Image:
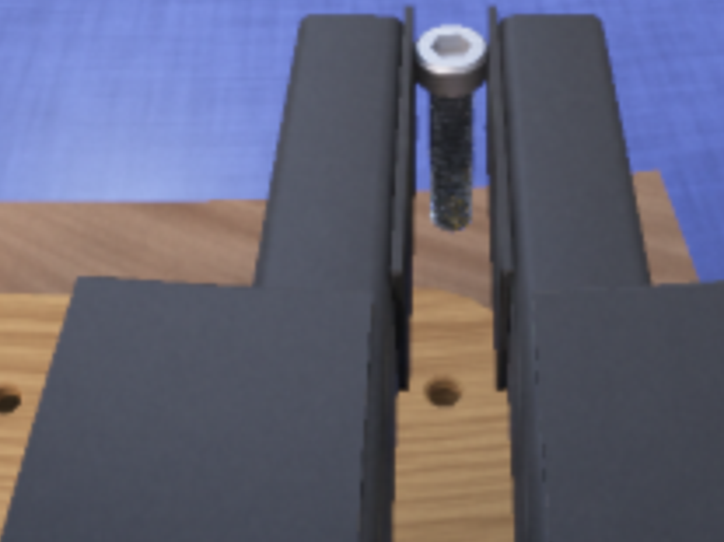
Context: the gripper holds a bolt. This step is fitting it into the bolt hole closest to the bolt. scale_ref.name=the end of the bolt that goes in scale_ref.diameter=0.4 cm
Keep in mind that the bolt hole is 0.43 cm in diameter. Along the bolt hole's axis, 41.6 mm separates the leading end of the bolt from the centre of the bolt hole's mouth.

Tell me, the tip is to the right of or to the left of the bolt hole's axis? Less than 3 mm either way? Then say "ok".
ok
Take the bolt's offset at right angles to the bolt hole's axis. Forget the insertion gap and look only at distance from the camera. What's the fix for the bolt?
Move it away from the camera.
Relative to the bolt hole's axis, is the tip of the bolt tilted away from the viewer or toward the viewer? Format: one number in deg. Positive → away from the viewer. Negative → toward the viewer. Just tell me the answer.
-0.8
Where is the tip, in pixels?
[451, 217]
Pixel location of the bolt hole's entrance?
[444, 391]
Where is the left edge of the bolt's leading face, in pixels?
[430, 217]
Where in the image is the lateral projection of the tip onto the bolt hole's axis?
[449, 168]
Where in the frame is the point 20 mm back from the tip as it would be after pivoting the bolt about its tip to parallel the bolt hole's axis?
[455, 55]
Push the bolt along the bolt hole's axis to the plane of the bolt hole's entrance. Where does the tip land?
[446, 435]
